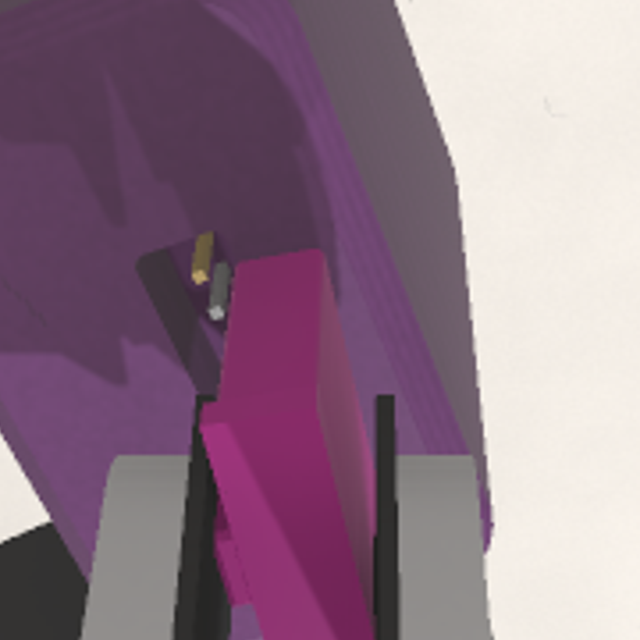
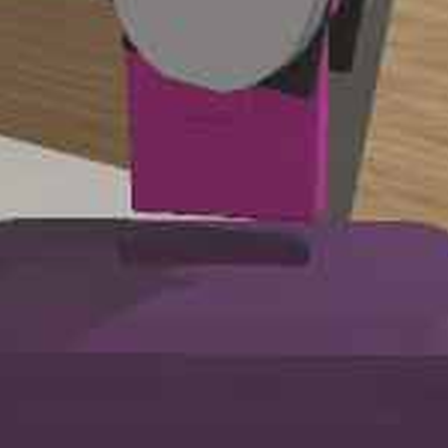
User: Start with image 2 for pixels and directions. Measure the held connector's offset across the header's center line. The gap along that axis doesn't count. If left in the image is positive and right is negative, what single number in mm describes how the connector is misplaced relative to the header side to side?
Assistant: -1.3 mm
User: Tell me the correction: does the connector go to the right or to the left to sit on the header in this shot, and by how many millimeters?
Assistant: To the left, 1.3 millimeters
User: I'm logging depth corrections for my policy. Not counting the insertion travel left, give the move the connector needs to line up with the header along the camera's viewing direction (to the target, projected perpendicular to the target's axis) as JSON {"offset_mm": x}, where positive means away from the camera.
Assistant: {"offset_mm": -4.4}
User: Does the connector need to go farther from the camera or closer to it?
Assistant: Closer to the camera, by 4.4 mm.
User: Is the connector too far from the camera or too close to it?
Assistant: Too far from the camera, by 4.4 mm.
